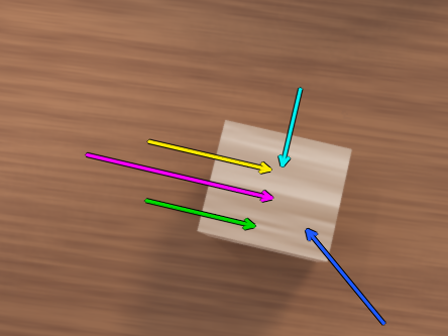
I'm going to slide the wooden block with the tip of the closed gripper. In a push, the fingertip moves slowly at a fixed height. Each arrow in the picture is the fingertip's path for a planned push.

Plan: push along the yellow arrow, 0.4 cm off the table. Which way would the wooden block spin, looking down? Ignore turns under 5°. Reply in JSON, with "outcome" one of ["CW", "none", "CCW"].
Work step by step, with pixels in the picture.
The push goes from [149, 141] to [269, 169].
In the picture, it goes mostly right.
The center of mass is at [274, 196].
The push's line passes above the center of mass.
Pushing right, above the center of mass, turns it clockwise.
Answer: {"outcome": "CW"}
